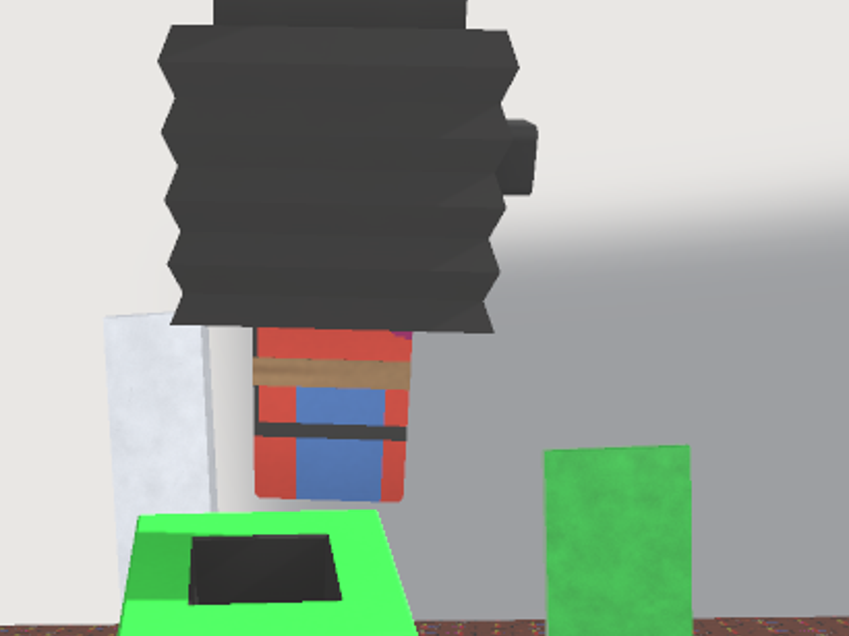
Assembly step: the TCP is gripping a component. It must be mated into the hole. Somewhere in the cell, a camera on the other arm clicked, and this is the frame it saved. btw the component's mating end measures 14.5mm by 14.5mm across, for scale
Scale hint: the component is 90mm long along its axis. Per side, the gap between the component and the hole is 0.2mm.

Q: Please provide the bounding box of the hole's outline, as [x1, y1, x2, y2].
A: [191, 534, 339, 603]
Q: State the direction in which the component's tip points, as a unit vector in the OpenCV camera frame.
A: [-0.01, 0.90, 0.44]
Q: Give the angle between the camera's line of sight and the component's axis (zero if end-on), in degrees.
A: 67
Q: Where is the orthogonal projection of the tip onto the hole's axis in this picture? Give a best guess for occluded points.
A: (262, 477)
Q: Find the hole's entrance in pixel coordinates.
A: (263, 566)
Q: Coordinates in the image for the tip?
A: (331, 473)
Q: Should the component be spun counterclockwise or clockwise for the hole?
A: Counterclockwise
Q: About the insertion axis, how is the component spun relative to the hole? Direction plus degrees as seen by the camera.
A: CW 8°
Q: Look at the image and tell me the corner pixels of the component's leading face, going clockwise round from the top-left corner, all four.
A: (271, 447), (396, 451), (399, 502), (258, 497)
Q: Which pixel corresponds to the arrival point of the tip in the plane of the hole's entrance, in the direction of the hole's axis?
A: (329, 562)
